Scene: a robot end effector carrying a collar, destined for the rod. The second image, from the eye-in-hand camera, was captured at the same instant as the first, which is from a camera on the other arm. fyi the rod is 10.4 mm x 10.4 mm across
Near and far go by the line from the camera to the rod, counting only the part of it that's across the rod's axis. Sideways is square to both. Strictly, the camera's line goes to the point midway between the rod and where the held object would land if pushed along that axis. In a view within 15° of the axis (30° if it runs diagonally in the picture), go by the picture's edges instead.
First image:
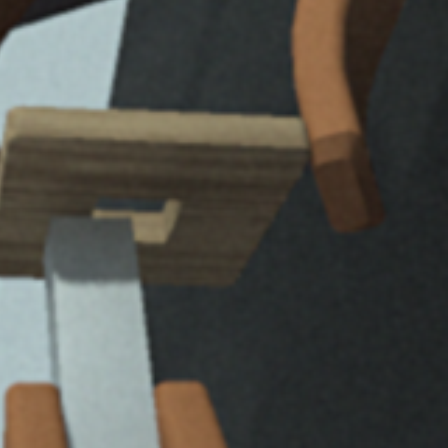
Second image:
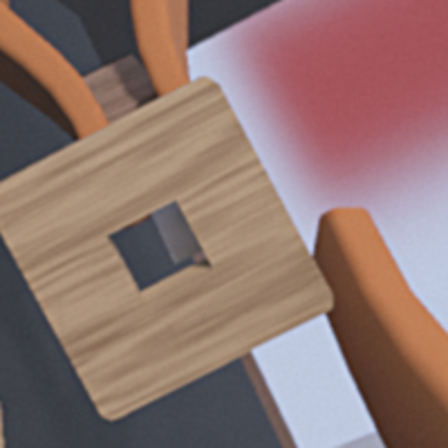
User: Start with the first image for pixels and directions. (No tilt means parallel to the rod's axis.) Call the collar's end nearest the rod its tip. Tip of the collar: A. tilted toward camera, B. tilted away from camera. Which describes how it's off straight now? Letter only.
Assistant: B

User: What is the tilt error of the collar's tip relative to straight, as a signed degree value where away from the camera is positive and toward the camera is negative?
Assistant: +2°

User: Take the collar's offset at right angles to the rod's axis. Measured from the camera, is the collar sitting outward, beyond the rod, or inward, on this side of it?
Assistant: Outward

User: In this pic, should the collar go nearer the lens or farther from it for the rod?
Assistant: Nearer

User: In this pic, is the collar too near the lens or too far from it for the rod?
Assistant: Too far

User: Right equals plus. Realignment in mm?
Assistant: -6.3 mm

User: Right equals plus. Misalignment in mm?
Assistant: 6.3 mm
